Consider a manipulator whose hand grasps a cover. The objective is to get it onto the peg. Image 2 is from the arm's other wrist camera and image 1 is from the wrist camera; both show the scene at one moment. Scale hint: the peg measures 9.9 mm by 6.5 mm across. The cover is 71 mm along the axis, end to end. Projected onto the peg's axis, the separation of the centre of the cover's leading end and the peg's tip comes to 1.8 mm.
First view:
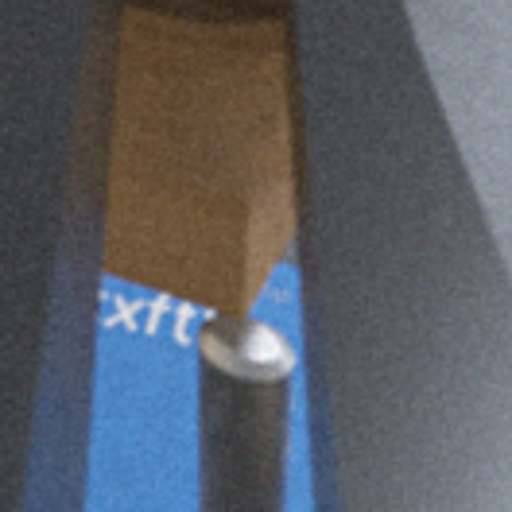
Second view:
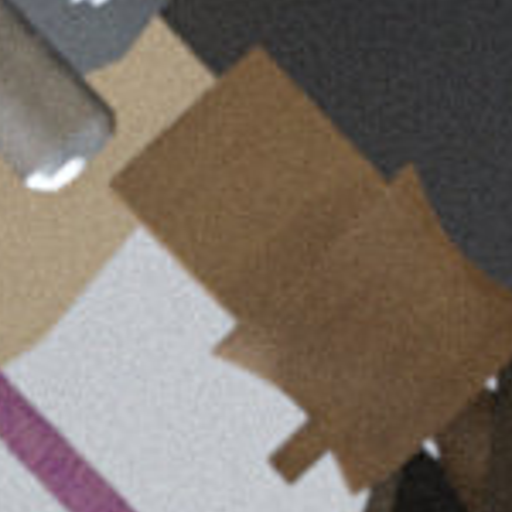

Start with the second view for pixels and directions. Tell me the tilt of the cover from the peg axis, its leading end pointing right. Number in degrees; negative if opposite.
-1
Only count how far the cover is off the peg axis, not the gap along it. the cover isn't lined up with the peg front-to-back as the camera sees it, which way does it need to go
forward, toward the camera
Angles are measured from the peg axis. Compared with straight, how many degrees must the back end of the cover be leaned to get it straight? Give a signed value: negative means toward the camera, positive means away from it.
-7°
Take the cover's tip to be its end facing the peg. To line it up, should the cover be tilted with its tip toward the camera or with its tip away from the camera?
Tilt it 7° with its tip away from the camera.
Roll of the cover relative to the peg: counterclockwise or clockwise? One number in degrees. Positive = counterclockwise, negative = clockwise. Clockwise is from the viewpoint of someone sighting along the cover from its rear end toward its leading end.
+7
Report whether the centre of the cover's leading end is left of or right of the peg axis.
right
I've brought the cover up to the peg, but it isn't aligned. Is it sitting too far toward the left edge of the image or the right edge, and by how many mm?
The right edge, 8.5 mm
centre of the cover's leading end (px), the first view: (187, 242)
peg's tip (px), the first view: (245, 338)
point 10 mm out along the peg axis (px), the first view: (246, 271)
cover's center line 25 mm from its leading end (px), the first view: (192, 42)
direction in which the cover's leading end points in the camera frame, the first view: [-0.03, 0.85, 0.53]
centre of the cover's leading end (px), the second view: (180, 122)
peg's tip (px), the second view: (83, 159)
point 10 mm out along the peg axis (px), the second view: (164, 246)
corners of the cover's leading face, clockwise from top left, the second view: (104, 184), (258, 41), (249, 66), (109, 196)
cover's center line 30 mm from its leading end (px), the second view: (409, 360)
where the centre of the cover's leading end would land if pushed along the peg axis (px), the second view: (166, 107)
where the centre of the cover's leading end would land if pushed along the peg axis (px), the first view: (187, 254)
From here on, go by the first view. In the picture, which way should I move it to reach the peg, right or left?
right
